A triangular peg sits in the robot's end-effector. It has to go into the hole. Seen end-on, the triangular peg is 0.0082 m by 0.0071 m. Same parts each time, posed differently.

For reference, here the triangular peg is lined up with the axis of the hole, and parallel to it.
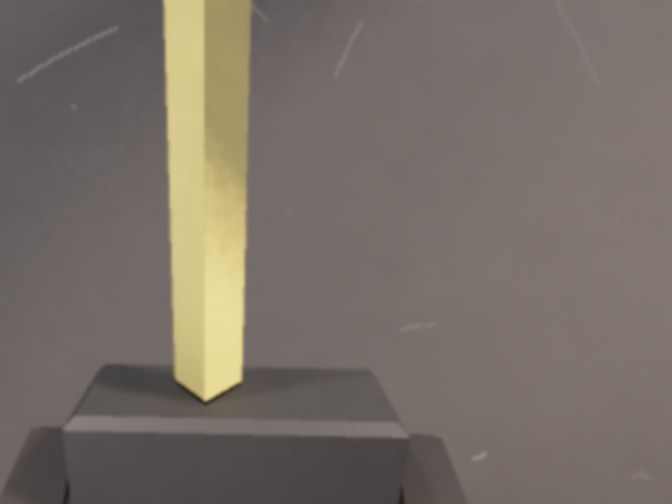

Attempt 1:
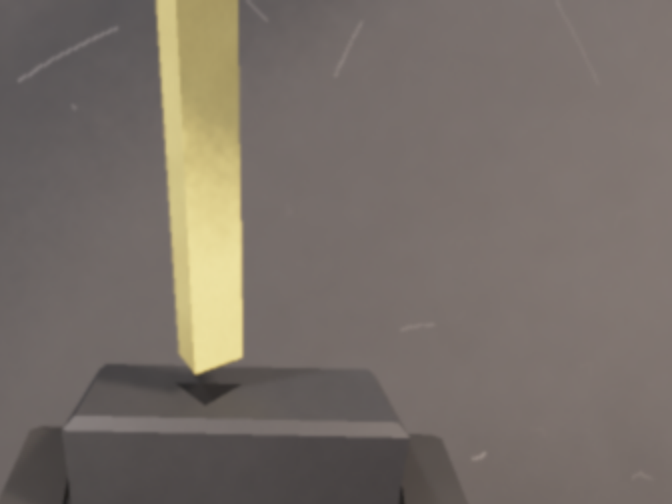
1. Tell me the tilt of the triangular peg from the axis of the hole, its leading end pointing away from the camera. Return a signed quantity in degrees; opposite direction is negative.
0
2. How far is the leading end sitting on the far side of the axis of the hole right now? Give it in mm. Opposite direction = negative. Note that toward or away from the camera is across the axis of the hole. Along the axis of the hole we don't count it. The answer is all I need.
2.3
